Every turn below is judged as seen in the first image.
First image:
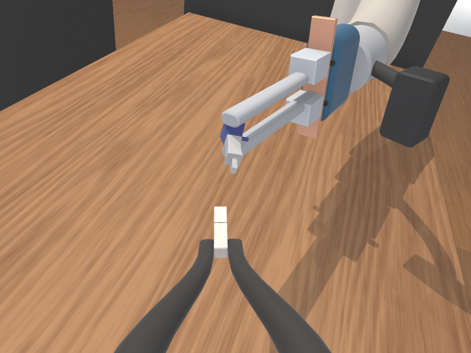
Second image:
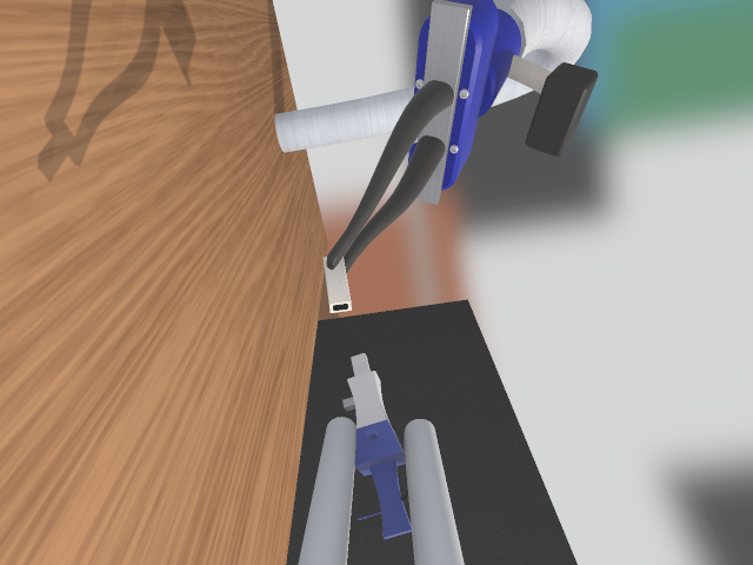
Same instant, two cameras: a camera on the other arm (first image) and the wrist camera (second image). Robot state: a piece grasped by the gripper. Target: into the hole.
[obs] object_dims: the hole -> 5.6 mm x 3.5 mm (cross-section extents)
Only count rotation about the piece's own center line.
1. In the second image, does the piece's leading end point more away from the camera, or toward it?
Away
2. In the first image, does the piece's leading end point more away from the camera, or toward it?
Toward
